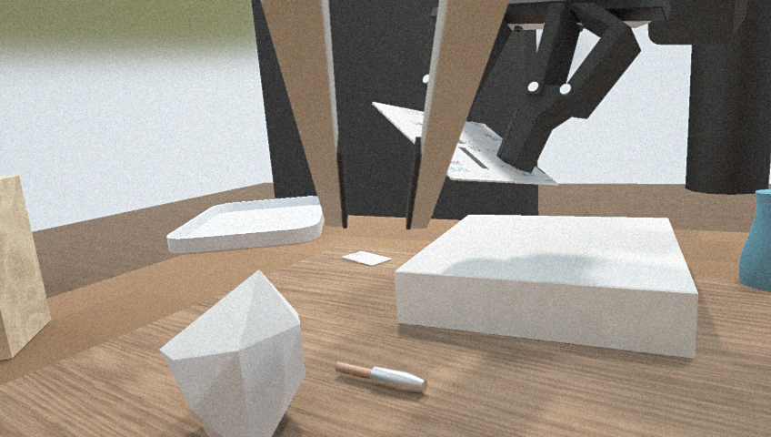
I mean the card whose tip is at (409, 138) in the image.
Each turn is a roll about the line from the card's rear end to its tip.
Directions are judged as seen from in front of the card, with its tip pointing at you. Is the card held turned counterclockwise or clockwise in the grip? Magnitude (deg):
Clockwise, 26°

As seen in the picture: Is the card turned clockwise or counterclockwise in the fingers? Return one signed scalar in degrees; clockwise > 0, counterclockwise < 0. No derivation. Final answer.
26
